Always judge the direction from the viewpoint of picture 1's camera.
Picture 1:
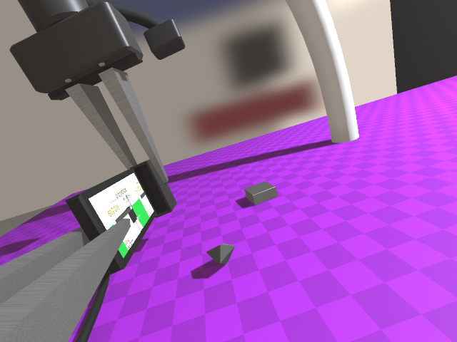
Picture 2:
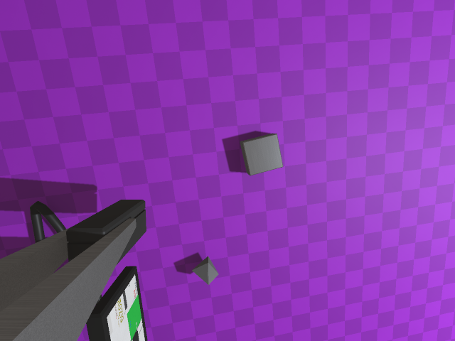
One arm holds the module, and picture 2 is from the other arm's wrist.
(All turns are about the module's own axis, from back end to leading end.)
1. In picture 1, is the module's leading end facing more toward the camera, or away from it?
away
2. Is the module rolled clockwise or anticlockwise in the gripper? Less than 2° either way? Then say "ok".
anticlockwise
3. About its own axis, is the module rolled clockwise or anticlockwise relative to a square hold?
anticlockwise
